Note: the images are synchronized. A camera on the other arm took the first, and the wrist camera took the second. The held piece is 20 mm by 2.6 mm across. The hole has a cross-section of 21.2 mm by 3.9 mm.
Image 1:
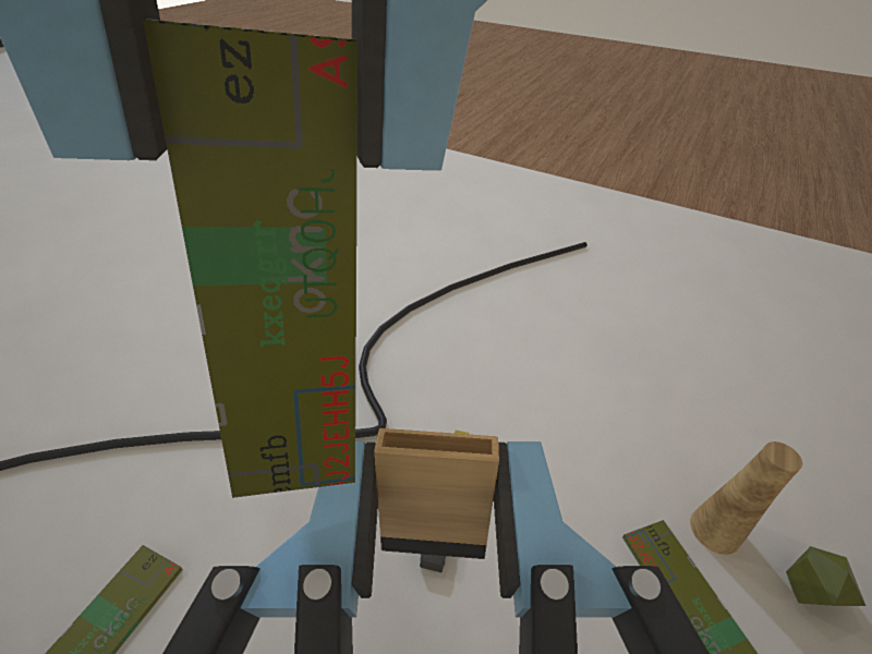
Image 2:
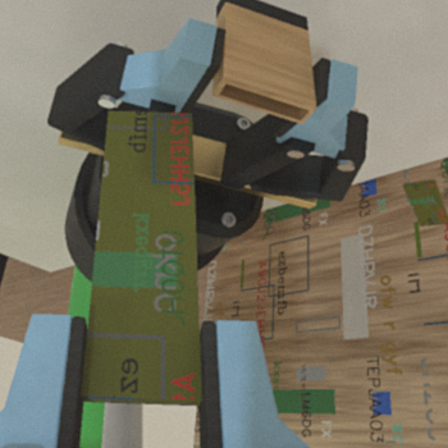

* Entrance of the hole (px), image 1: x=437, y=442
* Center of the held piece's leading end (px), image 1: x=295, y=484
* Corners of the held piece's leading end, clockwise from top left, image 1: x=234, y=486, x=353, y=471, x=355, y=483, x=232, y=498
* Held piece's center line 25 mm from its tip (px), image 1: x=285, y=366
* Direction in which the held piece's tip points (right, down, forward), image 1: [-0.09, 0.85, 0.51]
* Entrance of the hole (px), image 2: x=264, y=102
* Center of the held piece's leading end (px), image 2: x=150, y=115
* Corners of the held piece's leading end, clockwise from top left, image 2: x=108, y=110, x=192, y=112, x=191, y=120, x=108, y=118
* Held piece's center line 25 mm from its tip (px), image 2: x=147, y=199
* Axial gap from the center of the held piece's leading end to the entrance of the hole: 1.8 mm
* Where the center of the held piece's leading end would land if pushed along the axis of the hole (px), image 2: x=150, y=109
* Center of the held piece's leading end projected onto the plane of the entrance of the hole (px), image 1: x=297, y=491
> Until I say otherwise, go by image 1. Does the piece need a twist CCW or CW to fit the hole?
It needs an 18° twist CW.
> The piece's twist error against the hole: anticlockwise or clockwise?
The twist error is anticlockwise.
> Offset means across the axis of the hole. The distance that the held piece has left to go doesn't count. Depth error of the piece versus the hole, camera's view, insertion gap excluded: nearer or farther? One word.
nearer
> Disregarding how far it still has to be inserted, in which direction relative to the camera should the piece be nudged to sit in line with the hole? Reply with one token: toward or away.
away
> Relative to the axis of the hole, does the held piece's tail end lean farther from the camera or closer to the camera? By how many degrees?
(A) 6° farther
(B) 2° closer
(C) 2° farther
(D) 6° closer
C
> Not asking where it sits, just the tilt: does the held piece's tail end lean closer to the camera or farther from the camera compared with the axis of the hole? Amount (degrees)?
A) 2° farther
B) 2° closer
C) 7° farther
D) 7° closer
A
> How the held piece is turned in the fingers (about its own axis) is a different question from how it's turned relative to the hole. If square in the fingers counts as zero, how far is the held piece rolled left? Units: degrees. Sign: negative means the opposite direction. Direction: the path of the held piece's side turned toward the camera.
0
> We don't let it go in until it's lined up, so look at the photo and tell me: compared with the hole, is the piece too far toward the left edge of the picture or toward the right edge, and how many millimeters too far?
Toward the left edge, 26.0 mm
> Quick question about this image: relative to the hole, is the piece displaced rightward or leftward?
It's displaced leftward.
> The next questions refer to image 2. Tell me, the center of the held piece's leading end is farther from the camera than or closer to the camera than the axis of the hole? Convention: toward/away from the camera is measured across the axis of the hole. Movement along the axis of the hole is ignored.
Farther
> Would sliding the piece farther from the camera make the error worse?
Yes
